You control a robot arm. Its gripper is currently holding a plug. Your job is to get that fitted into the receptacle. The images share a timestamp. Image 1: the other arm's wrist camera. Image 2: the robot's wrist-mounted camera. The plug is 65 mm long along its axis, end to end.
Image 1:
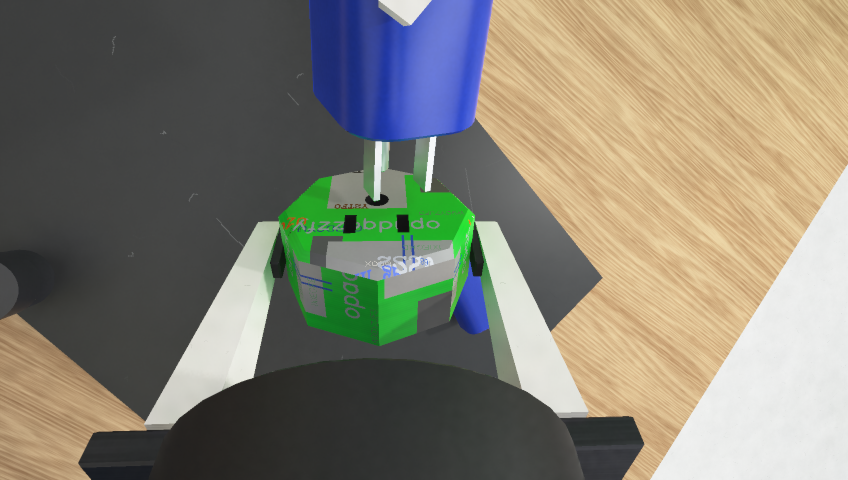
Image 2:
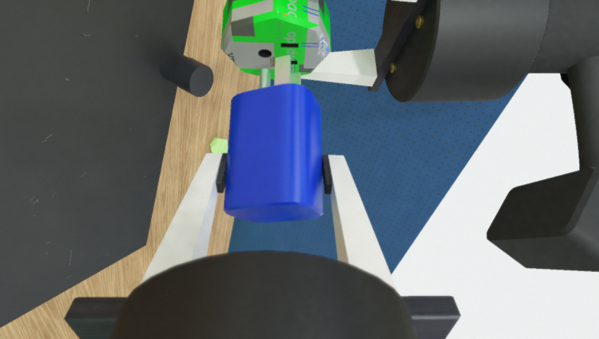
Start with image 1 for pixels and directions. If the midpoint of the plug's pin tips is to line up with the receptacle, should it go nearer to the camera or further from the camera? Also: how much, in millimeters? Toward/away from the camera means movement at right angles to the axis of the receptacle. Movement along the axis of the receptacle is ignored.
0 mm
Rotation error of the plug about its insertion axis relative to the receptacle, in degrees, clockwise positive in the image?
-23
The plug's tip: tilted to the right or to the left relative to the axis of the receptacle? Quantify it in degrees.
Left, 3°
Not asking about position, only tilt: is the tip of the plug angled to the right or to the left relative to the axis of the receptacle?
Left
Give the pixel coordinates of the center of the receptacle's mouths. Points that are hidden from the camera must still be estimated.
[376, 212]
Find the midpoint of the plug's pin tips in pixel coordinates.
[388, 179]
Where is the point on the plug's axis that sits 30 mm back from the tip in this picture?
[394, 50]
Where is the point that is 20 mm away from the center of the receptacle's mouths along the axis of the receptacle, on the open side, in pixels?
[375, 137]
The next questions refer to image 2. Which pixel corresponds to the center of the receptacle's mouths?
[278, 53]
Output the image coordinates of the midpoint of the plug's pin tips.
[277, 68]
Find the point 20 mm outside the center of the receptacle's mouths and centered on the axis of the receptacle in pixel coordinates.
[277, 93]
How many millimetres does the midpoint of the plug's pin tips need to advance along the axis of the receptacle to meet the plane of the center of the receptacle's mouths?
9 mm
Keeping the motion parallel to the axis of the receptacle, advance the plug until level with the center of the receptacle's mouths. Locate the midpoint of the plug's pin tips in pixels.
[277, 50]
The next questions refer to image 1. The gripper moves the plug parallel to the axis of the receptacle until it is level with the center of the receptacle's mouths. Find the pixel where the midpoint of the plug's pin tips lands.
[388, 211]
